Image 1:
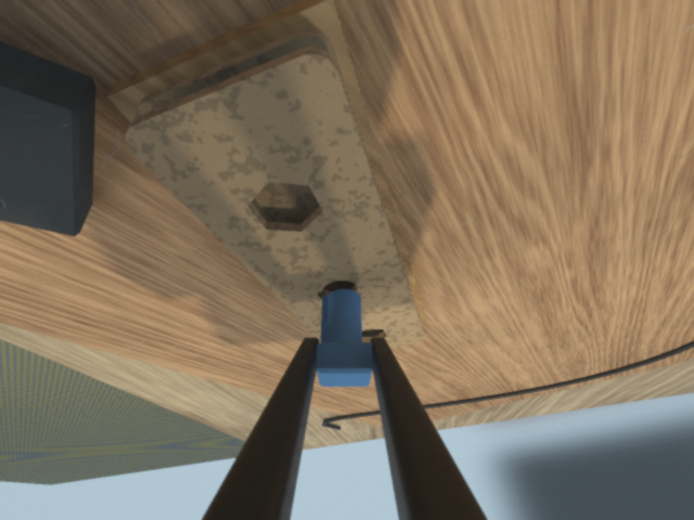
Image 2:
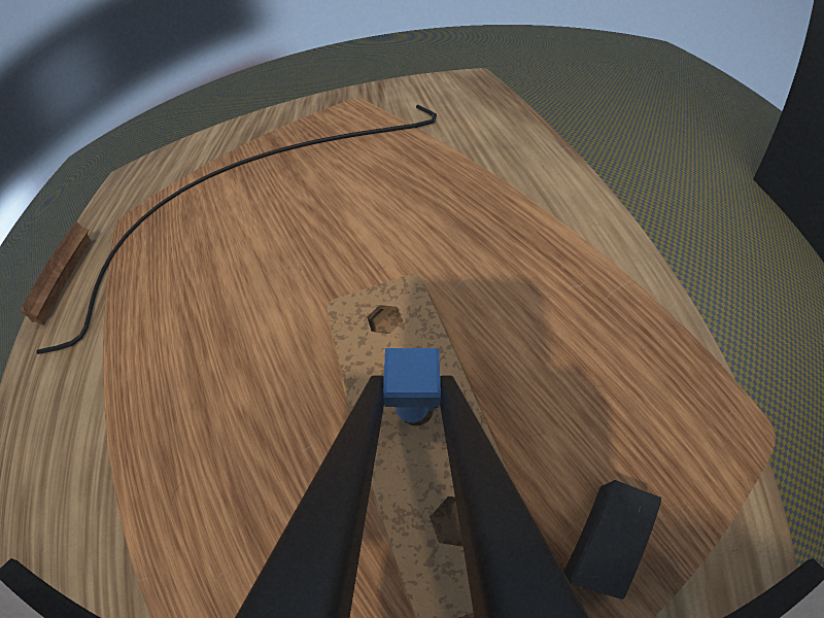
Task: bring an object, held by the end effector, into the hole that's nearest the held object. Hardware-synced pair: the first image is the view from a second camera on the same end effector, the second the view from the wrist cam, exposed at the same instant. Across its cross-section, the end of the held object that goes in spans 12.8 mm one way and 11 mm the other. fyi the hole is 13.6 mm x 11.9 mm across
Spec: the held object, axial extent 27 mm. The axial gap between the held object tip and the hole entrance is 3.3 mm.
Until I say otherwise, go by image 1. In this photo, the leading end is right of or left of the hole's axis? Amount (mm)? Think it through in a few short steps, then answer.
Leading end at (344, 297), hole at (339, 290)
Gap along the axis ≈ 3.3 mm
Pushed straight in, it lands at (343, 289)
Its miss has a component of 3.7 px right
Scale that way ≈ 2.97 px/mm
Offset = 3.7 / 2.97 = 1.2 mm
Answer: 1.2 mm right
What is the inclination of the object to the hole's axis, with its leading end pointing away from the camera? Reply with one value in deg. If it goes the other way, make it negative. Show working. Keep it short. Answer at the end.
If it were straight, the object would be seen about 59° from end-on
It's seen about 61° from end-on
Its tail end leans 61 - 59 = 2° away from the camera, so its leading end points towards the camera
Answer: -2
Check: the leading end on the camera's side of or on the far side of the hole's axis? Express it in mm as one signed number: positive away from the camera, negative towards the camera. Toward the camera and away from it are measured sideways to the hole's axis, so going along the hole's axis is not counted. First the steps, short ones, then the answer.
Image 1: leading end at (344, 297), hole at (339, 290)
Image 2: leading end at (411, 407), hole at (416, 409)
Let g be the gap along the axis, d the offset away from image 1's camera, and s the offset to the right in image 1
s ≈ 1.2 mm
In image 1 it looks 2.6 mm out along the axis: 0.85 g + 0.53 d = 2.6
In image 2 it looks 1.1 mm out along the axis: 0.35 g + 0.92 d + 0.18 s = 1.1
Solving: g = 3.2 mm, d = -0.3 mm
Answer: -0.3
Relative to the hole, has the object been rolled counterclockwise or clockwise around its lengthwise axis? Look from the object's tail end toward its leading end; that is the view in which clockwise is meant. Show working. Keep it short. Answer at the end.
Across its leading end, its midline runs from (325, 297) to (363, 297)
Matched to the hole, that would run from (326, 300) to (363, 294)
So it's rolled about 18° clockwise
Answer: Clockwise
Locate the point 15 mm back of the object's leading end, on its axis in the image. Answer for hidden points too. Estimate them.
(344, 340)
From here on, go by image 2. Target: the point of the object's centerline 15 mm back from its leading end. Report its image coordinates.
(411, 389)
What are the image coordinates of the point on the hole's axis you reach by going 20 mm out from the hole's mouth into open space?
(410, 387)
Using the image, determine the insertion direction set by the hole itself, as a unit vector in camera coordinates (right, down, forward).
[0.11, 0.58, 0.81]
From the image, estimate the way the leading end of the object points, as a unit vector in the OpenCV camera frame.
[0.00, 0.61, 0.79]
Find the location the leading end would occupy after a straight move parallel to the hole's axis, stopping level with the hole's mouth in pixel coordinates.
(412, 410)
